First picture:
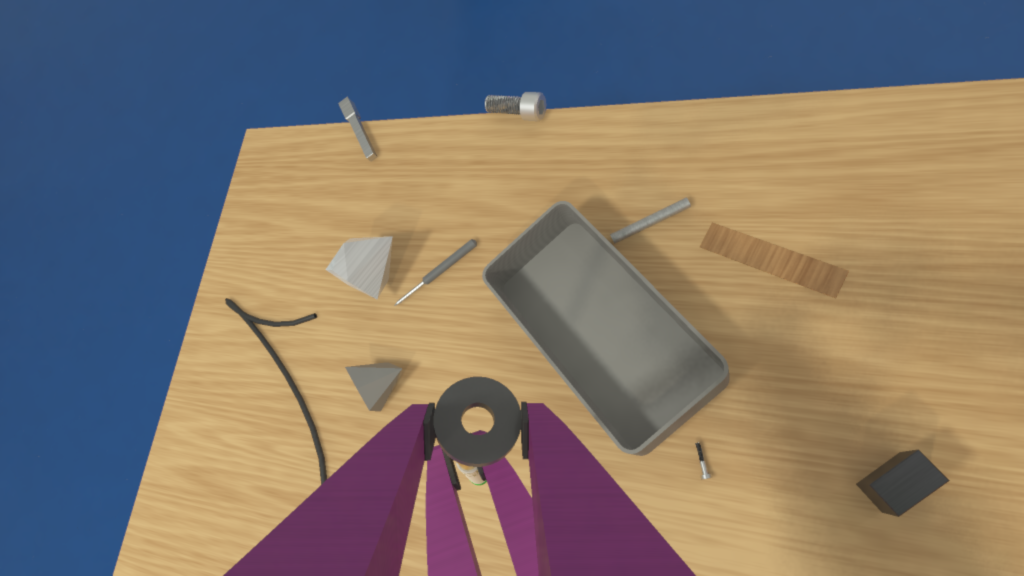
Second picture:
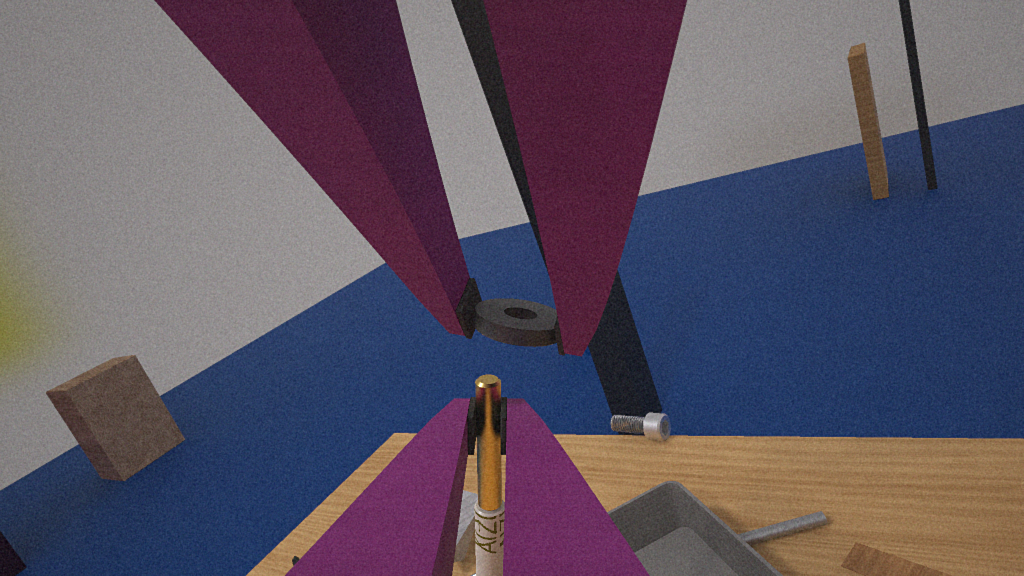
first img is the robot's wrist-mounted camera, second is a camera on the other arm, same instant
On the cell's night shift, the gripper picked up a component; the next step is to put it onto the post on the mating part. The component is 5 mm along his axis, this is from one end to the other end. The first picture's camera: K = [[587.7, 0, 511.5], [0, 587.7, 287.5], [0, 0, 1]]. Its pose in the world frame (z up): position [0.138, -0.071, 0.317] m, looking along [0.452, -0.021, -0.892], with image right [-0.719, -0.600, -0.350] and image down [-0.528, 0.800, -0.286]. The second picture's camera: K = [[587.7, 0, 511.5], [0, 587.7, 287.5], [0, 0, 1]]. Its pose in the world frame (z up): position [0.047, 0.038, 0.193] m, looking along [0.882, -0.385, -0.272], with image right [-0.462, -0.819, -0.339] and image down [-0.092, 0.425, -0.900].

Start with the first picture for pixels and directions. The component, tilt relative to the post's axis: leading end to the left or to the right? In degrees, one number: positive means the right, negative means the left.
-6
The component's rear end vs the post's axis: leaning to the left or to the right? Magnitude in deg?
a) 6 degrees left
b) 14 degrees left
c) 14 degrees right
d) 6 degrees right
d
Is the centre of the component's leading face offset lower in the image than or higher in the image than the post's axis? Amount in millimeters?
higher, 5 mm
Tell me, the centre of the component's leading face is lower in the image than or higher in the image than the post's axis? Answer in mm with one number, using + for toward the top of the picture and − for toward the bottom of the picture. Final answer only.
5
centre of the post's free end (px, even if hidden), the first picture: x=456, y=444
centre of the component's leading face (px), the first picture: x=477, y=422
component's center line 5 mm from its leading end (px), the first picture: x=478, y=419
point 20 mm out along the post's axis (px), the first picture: x=449, y=436
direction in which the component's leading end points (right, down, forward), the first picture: [-0.09, 0.46, 0.88]
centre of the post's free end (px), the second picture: x=488, y=379
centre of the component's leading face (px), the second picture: x=518, y=328
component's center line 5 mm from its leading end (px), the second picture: x=520, y=314
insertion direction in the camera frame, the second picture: [0.00, 0.95, 0.32]
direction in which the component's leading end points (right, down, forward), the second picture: [-0.13, 0.95, 0.28]
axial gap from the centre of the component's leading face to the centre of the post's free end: 17 mm
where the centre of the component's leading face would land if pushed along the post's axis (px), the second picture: x=518, y=377
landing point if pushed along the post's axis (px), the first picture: x=480, y=431
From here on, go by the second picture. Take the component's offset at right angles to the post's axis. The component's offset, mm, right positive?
10 mm
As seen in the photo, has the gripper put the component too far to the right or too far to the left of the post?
It has put it too far to the right.
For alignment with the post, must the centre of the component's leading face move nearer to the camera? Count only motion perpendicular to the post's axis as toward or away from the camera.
yes
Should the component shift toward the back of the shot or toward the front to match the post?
Toward the front
